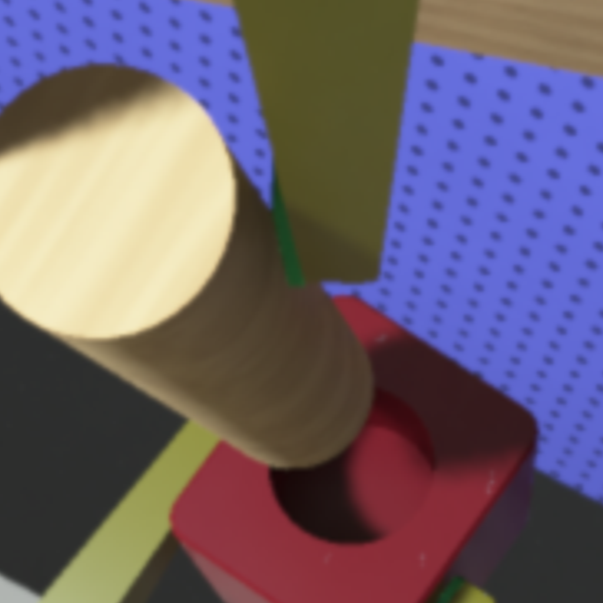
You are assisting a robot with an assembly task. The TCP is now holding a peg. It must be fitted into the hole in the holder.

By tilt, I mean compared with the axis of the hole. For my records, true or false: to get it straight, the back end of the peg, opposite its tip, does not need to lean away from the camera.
False
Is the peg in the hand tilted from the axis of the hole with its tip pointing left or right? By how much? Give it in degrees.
Right, 6°
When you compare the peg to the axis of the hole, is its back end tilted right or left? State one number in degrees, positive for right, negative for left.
-6
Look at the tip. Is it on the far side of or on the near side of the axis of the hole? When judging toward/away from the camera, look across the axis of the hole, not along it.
Far side
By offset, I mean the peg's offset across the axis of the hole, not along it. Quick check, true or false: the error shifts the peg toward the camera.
False
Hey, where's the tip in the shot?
(292, 386)
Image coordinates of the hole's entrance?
(351, 463)
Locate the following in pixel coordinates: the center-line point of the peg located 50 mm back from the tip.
(195, 293)
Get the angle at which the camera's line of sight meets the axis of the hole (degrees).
17°
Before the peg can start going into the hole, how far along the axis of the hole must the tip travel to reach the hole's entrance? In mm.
21.6 mm
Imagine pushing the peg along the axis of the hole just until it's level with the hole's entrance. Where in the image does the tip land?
(310, 441)
